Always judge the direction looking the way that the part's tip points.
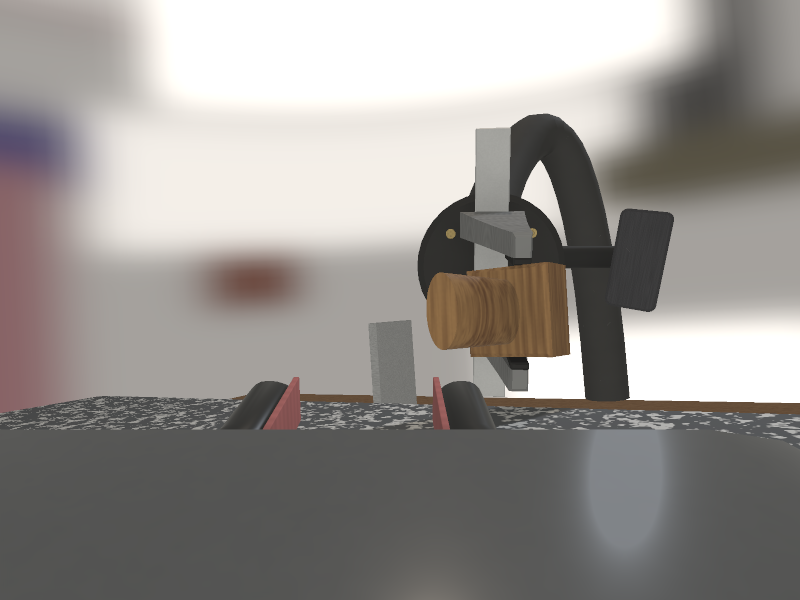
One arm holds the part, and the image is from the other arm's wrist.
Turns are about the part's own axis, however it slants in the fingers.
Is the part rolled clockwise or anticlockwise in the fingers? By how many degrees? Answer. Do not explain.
9° clockwise
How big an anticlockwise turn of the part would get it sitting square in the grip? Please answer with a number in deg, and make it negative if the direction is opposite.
9
